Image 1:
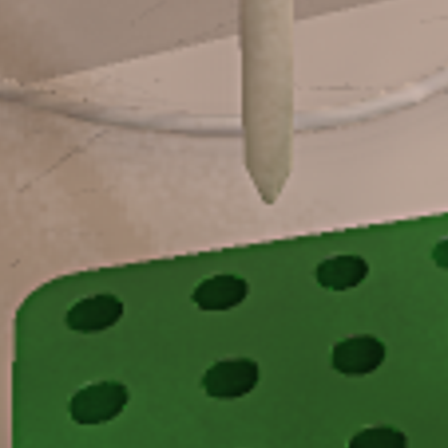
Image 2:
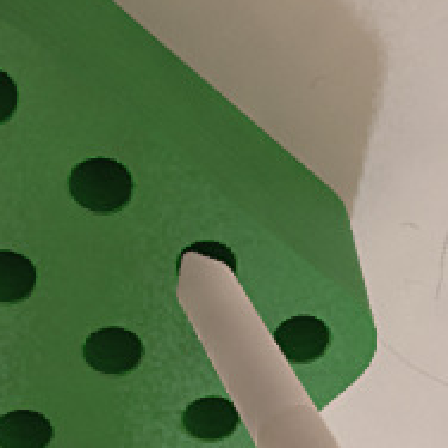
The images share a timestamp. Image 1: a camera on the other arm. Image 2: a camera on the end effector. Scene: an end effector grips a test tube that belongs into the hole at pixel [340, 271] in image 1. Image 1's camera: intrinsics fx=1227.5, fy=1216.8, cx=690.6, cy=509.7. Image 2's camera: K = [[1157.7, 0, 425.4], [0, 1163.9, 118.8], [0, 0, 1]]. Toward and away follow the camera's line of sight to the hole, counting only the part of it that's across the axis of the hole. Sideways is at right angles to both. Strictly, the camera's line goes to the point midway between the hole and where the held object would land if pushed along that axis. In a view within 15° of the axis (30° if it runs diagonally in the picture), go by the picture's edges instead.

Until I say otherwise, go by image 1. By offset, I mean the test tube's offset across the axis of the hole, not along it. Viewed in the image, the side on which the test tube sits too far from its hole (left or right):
Left

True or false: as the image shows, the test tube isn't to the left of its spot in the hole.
False

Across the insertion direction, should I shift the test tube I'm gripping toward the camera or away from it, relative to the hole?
I should shift it toward the camera.

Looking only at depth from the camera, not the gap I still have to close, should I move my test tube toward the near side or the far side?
Toward the near side.

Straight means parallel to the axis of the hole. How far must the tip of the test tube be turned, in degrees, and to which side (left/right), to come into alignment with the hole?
14 degrees, right

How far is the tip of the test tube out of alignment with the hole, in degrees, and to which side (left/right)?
14 degrees, left

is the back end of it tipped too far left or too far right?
right

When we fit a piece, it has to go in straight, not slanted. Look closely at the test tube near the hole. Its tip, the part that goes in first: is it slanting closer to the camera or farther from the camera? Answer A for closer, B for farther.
A

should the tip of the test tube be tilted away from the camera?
yes

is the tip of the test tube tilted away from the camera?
no
